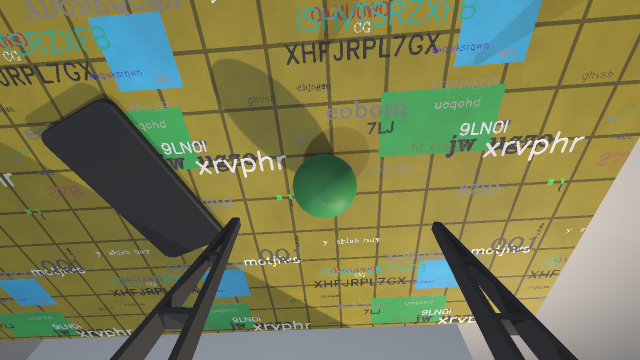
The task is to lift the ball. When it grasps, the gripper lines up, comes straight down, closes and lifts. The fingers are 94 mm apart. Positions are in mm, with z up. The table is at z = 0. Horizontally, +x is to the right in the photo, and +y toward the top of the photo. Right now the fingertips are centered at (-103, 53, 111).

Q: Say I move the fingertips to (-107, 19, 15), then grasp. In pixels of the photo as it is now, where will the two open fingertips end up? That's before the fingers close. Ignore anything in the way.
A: (270, 179) and (379, 182)

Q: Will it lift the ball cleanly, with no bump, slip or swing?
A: Yes

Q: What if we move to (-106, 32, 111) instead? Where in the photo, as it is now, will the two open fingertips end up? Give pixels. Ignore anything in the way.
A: (240, 252) and (417, 255)

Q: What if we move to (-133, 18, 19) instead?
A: (239, 183) and (349, 185)

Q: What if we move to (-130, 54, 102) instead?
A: (191, 208) and (374, 212)

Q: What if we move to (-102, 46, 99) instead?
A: (249, 216) and (423, 220)
